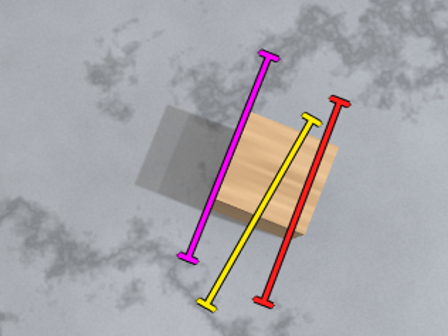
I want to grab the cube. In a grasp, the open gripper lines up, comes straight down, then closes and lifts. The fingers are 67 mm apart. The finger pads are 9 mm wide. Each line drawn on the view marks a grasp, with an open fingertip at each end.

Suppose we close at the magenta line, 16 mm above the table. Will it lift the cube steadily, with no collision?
Yes.
